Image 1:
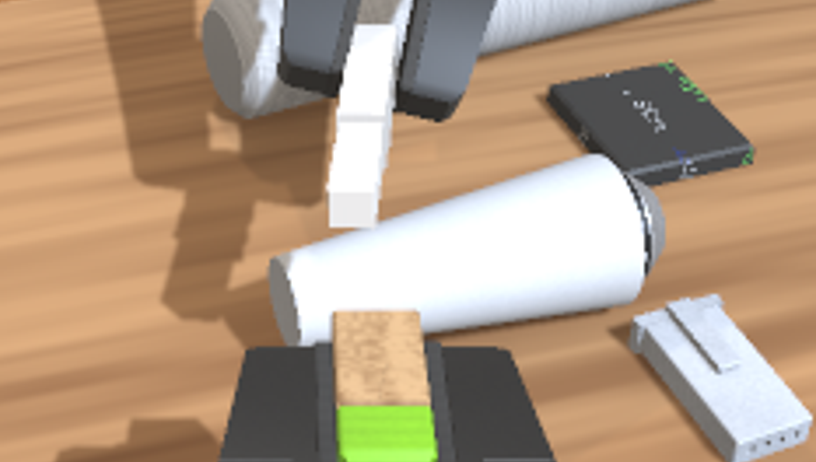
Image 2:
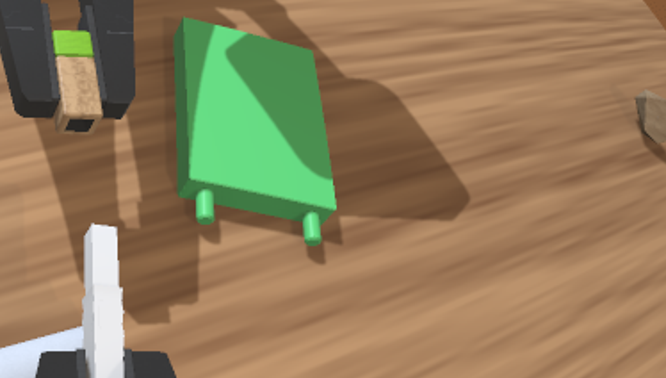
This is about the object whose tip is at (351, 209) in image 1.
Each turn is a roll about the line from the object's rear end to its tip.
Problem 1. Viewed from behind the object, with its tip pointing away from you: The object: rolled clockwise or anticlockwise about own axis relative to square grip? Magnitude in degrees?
clockwise, 15°
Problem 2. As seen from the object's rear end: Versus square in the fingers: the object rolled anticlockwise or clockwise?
clockwise
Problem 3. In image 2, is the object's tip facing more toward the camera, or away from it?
away
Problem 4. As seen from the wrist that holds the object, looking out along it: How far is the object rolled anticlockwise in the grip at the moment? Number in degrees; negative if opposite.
-15
